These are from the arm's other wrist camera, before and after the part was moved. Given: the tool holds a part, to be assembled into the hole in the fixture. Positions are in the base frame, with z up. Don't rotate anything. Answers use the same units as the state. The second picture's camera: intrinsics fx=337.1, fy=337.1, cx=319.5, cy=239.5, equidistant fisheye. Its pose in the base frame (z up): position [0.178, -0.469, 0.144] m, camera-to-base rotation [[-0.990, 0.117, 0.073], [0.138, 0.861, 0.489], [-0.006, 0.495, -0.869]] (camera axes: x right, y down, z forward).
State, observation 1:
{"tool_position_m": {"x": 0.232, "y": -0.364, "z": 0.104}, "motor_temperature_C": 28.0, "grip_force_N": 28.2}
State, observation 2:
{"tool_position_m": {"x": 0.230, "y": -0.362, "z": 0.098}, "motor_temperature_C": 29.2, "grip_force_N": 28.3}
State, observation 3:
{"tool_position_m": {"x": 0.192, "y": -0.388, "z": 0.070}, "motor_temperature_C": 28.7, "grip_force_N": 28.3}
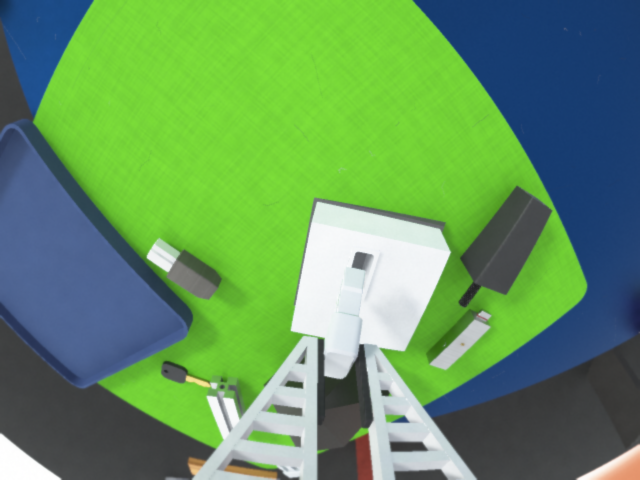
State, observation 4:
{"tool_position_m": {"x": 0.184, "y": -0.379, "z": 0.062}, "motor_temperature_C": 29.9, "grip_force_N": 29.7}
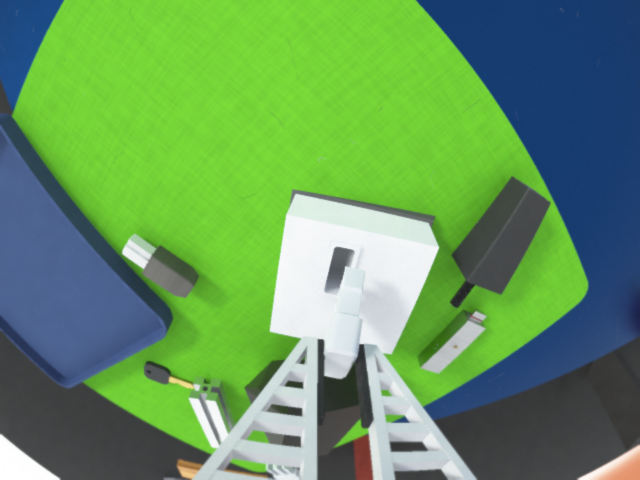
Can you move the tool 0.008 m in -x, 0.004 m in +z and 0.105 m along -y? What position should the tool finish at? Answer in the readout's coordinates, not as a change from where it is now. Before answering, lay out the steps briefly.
Now at {"x": 0.184, "y": -0.379, "z": 0.062}
Move by {"x": -0.008, "y": -0.105, "z": 0.004}
x: 0.184 - 0.008 = 0.176
y: -0.379 - 0.105 = -0.484
z: 0.062 + 0.004 = 0.066
Answer: {"x": 0.176, "y": -0.484, "z": 0.066}
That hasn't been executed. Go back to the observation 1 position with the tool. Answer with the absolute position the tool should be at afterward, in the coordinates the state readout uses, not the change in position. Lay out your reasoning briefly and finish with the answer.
Now at {"x": 0.184, "y": -0.379, "z": 0.062}
Move by {"x": 0.048, "y": 0.015, "z": 0.042}
x: 0.184 + 0.048 = 0.232
y: -0.379 + 0.015 = -0.364
z: 0.062 + 0.042 = 0.104
Answer: {"x": 0.232, "y": -0.364, "z": 0.104}
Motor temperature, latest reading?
29.9 C
